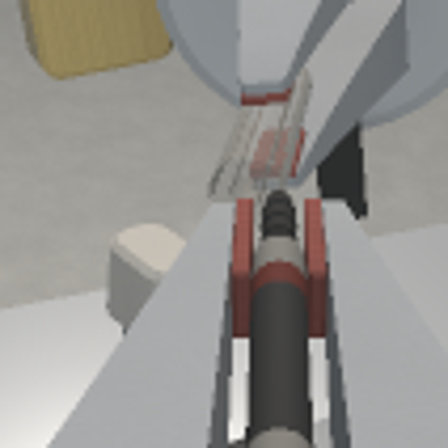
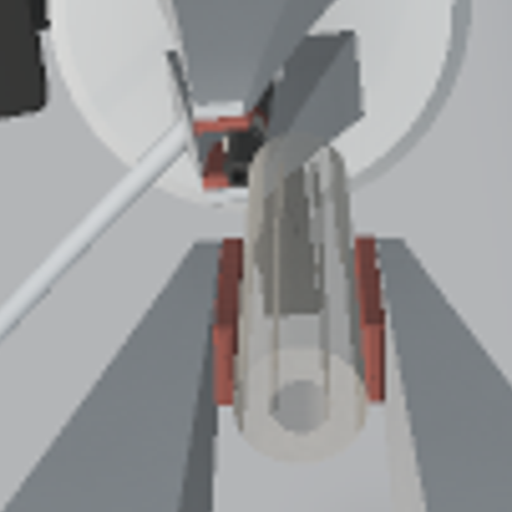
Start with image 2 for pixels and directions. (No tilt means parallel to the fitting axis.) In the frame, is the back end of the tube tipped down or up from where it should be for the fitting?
down

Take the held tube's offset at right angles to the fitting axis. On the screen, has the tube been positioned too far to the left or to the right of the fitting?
It has been positioned too far to the right.

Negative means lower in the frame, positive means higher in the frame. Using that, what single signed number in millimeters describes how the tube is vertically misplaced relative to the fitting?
+5 mm

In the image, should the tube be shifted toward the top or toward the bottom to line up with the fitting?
Toward the bottom
